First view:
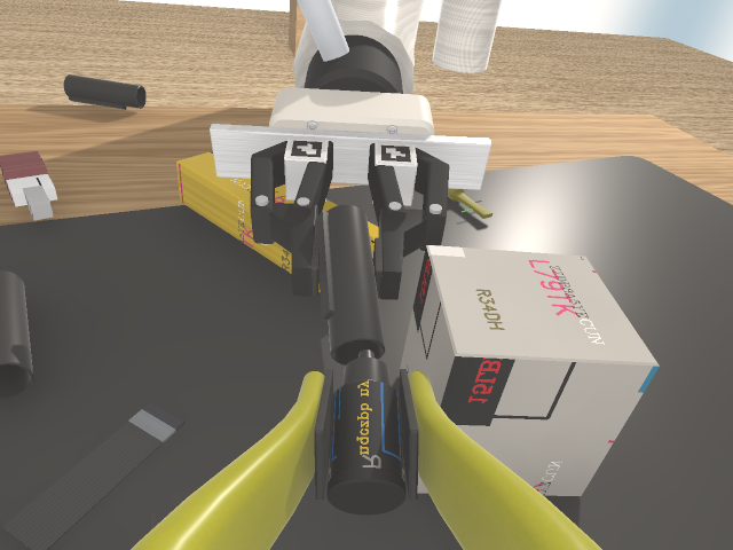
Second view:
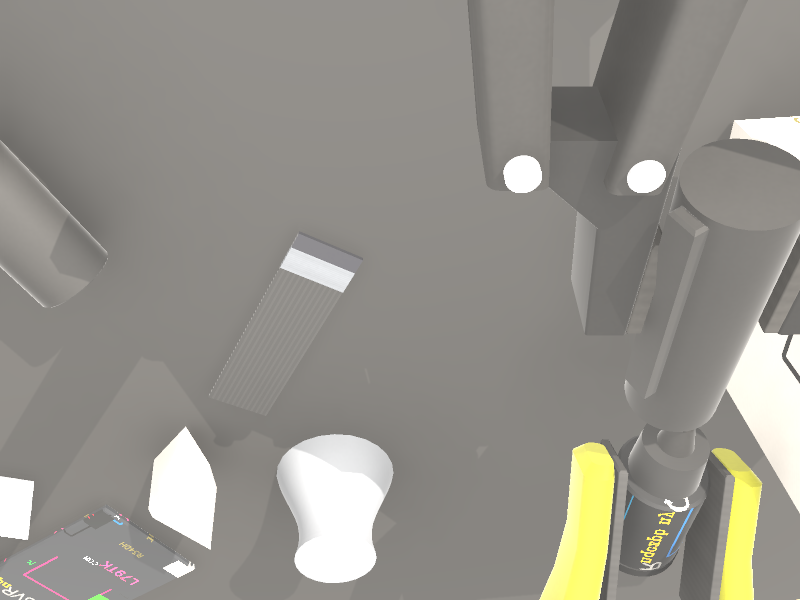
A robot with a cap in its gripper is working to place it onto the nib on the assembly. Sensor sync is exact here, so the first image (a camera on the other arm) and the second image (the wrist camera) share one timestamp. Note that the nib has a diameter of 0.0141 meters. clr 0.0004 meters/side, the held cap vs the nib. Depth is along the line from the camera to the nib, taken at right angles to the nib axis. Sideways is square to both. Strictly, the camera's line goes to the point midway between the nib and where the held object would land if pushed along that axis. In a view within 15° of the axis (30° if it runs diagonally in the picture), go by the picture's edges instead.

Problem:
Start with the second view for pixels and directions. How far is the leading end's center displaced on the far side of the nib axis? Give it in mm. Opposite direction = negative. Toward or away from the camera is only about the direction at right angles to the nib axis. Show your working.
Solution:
The second view: leading end at [670, 392], nib at [684, 423]
The first view: leading end at [357, 353], nib at [366, 354]
Let g be the gap along the axis, d the offset away from the second view's camera, and s the offset to the right in the second view
s ≈ -4.3 mm
In the second view it looks 4.3 mm out along the axis: 0.66 g + 0.75 d + 0.02 s = 4.3
In the first view it looks 0.2 mm out along the axis: 0.78 g - 0.55 d + 0.29 s = 0.2
Solving: g = 3.7 mm, d = 2.6 mm
So: 2.6

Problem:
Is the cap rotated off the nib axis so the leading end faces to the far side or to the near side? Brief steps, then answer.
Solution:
If it were straight, the cap would be seen about 43° from end-on
It's seen about 32° from end-on
Its back end leans 43 - 32 = 11° to the near side, so its leading end points to the far side
So: far side

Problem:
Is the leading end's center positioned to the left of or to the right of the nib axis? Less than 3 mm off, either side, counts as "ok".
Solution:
left

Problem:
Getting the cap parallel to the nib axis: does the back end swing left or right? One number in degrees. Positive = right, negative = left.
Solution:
1

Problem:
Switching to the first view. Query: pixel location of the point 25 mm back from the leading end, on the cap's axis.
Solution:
[351, 287]

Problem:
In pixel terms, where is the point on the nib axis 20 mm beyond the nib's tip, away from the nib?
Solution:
[366, 304]

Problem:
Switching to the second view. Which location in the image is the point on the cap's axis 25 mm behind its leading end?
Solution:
[698, 315]

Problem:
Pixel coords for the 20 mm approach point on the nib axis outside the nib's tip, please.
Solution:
[715, 352]

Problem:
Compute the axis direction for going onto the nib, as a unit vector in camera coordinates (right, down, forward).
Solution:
[-0.01, 0.71, 0.70]

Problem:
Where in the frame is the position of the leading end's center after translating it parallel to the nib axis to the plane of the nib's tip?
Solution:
[665, 404]

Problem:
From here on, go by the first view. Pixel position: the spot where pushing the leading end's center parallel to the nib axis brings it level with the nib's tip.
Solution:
[357, 363]

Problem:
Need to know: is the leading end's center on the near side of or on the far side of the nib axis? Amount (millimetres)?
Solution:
4.3 mm to the far side

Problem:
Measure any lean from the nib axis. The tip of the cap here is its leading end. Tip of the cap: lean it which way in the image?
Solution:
Left

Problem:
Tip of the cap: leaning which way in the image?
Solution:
Right
